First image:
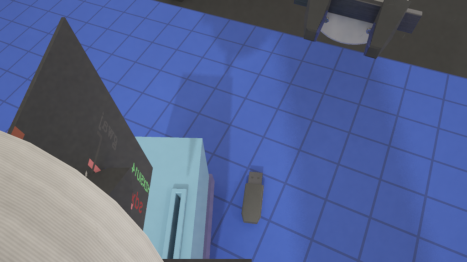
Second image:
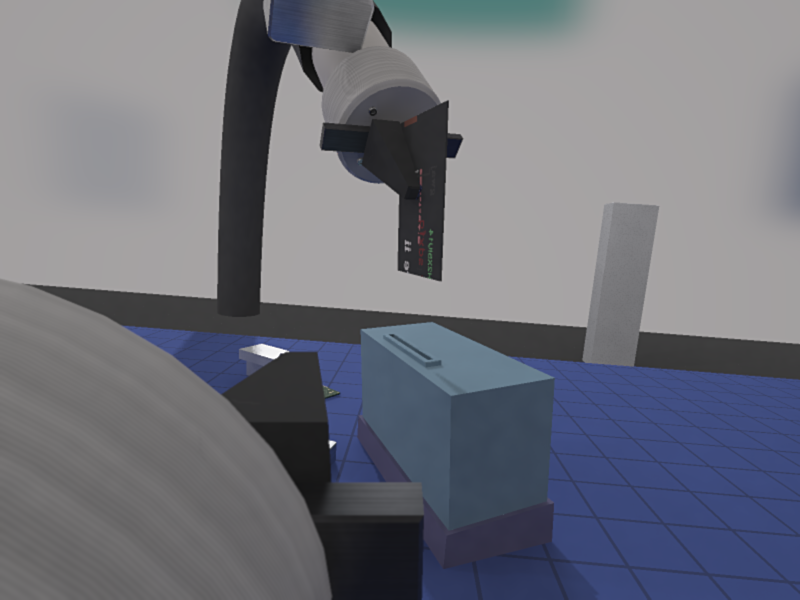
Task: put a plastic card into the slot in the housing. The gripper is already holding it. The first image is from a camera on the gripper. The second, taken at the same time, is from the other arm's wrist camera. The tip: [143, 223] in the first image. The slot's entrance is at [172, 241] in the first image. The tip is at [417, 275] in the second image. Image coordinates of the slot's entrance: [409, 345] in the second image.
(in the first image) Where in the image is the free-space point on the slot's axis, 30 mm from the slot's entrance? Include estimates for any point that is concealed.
[161, 227]
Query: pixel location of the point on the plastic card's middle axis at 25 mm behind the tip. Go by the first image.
[124, 204]
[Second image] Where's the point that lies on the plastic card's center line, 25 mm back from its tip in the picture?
[418, 230]
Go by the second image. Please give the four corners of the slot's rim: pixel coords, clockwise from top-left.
[388, 334], [393, 333], [433, 359], [428, 359]
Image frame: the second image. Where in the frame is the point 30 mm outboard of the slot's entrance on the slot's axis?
[409, 293]
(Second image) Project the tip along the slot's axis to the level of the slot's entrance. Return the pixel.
[417, 343]
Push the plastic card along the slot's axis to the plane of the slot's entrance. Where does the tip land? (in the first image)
[161, 243]
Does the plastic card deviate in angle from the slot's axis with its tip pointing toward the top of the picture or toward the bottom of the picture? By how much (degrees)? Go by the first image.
0°
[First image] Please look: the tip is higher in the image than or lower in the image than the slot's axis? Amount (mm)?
Lower, 0.9 mm
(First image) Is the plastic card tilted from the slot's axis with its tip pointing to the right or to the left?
Right
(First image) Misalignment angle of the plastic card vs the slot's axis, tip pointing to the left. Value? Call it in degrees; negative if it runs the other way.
-2
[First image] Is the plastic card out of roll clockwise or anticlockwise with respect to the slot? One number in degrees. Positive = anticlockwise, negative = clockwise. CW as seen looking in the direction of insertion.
2
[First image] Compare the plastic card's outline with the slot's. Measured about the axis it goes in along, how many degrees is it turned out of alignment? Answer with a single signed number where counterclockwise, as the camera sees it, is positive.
+2 degrees
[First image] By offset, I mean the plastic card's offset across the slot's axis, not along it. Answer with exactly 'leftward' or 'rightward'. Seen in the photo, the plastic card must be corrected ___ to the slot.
rightward
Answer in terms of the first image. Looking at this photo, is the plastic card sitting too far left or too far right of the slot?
It's sitting too far left.
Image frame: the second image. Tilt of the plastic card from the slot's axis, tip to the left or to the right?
Left
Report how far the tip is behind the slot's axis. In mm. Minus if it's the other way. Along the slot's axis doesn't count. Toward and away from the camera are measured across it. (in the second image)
3.3
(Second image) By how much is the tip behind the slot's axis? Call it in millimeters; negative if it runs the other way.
3.3
